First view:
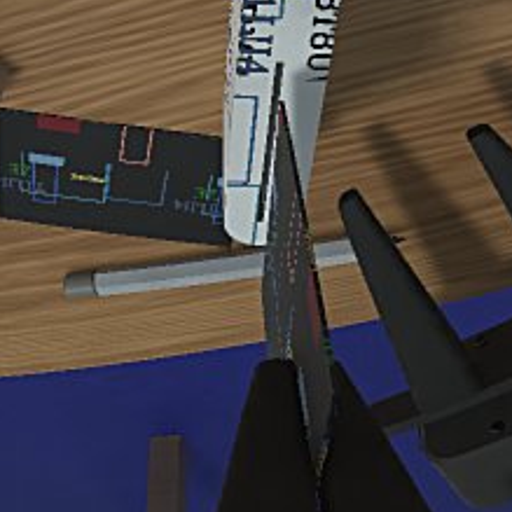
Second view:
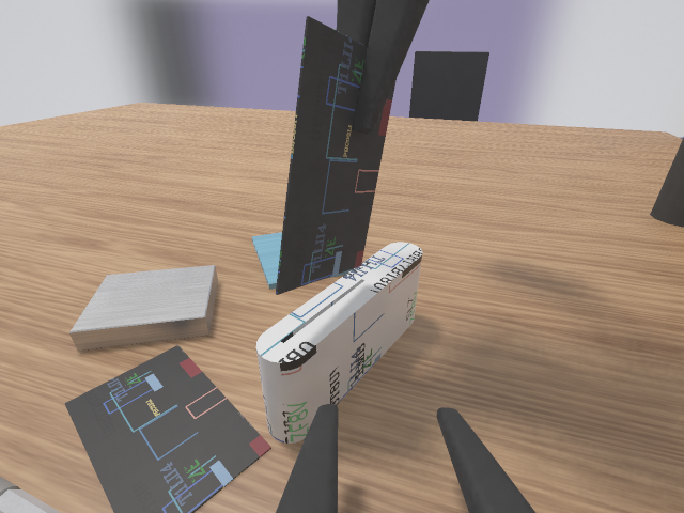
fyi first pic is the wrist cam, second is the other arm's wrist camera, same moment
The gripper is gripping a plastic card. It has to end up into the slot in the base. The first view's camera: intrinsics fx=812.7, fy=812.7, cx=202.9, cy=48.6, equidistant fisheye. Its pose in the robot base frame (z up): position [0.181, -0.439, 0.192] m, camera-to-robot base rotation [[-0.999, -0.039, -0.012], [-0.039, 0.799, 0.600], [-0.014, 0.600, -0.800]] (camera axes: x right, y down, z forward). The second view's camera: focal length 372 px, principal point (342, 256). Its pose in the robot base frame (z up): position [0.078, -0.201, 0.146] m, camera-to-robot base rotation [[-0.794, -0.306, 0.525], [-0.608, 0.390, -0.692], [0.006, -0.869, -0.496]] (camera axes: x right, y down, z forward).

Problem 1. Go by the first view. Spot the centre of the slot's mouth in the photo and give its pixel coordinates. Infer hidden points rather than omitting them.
(269, 149)
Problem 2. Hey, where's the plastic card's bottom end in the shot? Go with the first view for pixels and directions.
(271, 202)
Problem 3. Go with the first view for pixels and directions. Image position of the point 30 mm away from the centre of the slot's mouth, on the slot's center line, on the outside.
(275, 243)
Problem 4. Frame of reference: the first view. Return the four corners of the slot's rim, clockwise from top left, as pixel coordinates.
(275, 63), (284, 63), (263, 221), (256, 221)
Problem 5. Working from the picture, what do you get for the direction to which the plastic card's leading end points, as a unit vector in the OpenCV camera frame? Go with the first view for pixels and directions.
[0.00, -0.39, 0.92]
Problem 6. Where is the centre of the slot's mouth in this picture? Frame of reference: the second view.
(327, 307)
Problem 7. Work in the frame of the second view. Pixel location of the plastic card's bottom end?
(324, 278)
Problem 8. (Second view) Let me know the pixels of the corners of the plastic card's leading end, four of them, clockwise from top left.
(278, 293), (358, 266), (359, 266), (279, 294)
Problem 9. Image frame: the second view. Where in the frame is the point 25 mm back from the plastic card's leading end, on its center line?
(333, 219)
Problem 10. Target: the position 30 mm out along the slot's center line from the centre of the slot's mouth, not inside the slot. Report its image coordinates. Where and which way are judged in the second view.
(326, 246)
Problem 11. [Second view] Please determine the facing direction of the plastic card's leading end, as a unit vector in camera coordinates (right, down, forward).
[-0.16, 0.94, 0.32]
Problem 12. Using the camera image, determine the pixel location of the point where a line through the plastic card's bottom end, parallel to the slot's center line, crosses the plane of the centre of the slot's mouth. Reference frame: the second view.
(324, 309)
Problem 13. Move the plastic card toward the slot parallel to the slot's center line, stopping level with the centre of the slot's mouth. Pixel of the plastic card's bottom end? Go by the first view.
(268, 154)
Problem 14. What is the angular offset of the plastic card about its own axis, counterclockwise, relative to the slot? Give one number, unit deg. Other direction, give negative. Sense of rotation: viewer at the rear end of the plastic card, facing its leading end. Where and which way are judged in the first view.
0
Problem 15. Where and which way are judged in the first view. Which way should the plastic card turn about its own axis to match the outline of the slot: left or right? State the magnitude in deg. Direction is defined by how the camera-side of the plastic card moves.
0°
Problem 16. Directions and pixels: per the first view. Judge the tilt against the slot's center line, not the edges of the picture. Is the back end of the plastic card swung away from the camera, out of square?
No
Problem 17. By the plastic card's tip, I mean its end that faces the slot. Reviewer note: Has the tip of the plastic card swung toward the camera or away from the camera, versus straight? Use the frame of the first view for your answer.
The tip has swung 14° away from the camera.
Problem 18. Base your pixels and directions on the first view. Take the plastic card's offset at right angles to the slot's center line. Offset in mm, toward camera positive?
-1.9 mm
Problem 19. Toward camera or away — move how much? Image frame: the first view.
1.9 mm toward the camera.
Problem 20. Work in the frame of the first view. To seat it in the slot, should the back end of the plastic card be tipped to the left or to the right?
left
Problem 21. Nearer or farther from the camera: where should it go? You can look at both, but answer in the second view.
farther
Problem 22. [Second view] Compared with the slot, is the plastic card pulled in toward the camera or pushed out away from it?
Pulled in
